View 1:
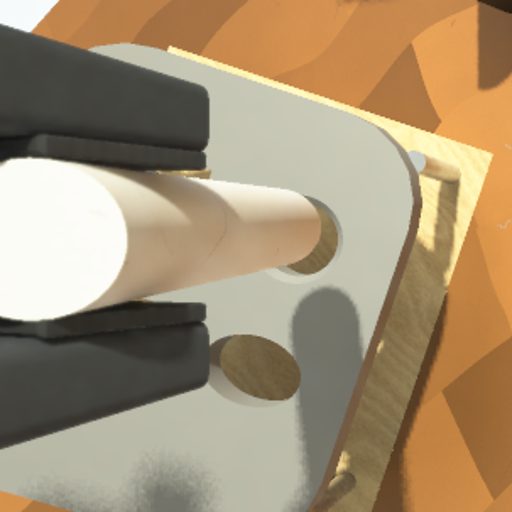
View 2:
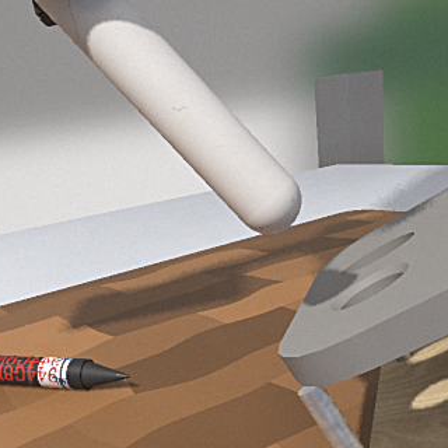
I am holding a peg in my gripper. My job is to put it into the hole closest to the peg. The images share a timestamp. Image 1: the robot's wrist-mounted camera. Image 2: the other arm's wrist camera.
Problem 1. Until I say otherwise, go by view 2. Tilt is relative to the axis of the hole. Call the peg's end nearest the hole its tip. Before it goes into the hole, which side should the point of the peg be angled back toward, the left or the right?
It should be angled back toward the left.
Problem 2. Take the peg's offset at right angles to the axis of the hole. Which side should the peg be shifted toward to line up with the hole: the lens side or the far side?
the far side
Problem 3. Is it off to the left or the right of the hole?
left
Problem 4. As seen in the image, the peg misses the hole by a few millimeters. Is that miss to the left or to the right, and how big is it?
To the left, 7 mm
